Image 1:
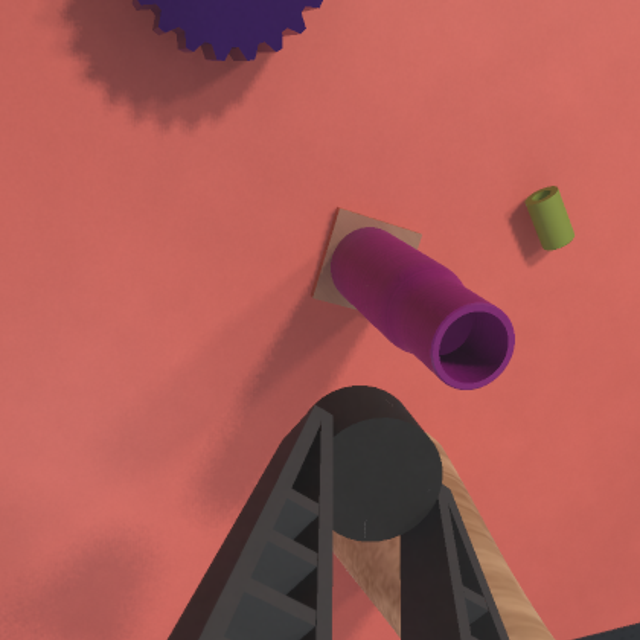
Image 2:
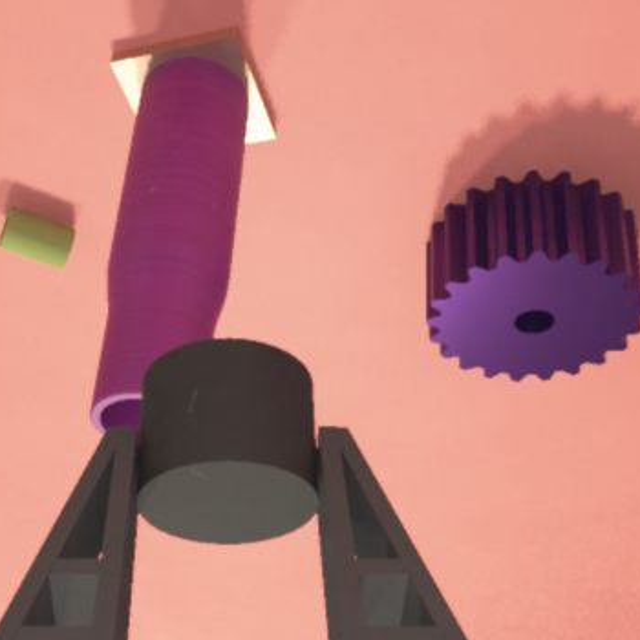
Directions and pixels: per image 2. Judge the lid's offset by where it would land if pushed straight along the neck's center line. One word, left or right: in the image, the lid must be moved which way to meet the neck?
left
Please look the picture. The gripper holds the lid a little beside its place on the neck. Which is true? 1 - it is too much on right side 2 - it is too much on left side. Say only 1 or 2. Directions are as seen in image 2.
1
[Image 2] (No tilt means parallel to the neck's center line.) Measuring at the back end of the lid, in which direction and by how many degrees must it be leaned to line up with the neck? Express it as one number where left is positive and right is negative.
+5°
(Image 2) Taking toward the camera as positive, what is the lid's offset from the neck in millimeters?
29.5 mm
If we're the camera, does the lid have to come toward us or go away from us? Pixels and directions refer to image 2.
away from us
